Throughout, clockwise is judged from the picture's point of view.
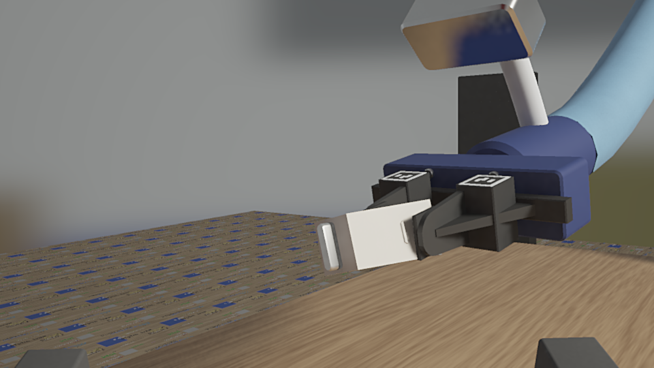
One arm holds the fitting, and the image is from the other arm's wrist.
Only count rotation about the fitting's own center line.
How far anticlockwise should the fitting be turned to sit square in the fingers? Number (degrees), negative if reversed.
-17
